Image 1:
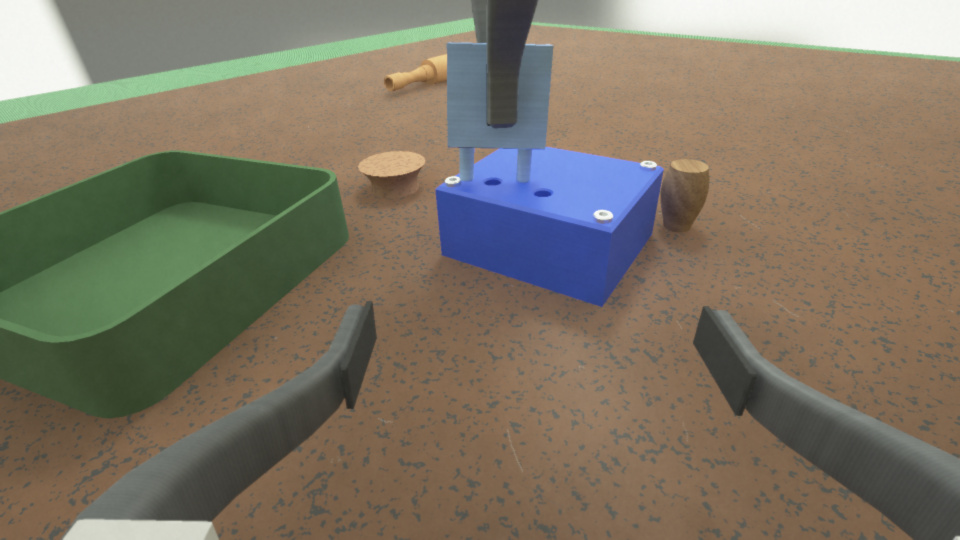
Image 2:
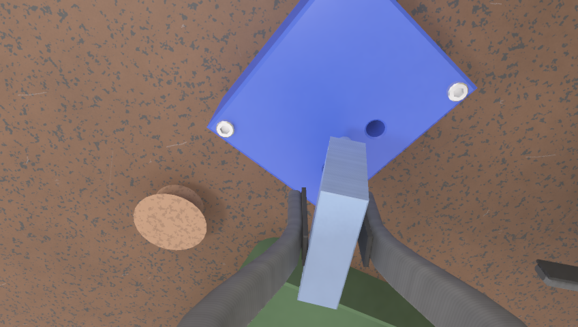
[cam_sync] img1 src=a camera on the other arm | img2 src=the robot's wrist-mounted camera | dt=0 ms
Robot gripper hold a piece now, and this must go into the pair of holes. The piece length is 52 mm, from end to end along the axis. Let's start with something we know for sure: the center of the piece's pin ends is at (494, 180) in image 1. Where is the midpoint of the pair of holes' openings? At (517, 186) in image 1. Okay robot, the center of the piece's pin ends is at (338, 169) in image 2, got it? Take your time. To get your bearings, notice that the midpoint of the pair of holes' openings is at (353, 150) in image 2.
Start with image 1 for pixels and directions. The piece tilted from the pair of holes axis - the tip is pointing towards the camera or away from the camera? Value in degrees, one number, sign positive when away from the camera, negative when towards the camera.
-9

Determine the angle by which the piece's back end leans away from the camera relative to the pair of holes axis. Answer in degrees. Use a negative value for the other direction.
9

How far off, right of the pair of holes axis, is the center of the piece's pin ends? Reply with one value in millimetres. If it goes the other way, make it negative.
-9.1

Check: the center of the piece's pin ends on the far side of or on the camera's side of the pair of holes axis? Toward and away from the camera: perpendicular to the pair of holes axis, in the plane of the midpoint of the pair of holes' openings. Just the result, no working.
far side

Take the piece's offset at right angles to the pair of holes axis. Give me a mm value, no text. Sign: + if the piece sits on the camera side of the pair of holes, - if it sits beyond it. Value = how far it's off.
-3.8

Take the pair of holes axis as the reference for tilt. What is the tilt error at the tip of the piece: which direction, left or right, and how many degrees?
Left, 3°

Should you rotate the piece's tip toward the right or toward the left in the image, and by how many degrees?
Toward the right, 3°

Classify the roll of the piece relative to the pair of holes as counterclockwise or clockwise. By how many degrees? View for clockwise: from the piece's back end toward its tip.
33° counterclockwise

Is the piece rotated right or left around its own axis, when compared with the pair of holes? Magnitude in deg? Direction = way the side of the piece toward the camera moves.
33° right

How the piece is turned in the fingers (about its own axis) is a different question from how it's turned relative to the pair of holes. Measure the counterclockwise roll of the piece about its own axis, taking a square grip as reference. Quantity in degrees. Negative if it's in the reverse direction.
-8
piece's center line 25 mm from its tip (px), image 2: (334, 203)
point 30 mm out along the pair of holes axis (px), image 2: (365, 195)
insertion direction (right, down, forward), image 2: [0.03, -0.51, 0.86]
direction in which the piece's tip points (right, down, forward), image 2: [0.17, -0.43, 0.89]
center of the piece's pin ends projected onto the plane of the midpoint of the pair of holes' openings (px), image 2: (337, 168)
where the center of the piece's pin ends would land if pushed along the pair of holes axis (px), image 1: (494, 183)

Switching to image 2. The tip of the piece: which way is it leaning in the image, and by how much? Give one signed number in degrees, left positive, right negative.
-7°
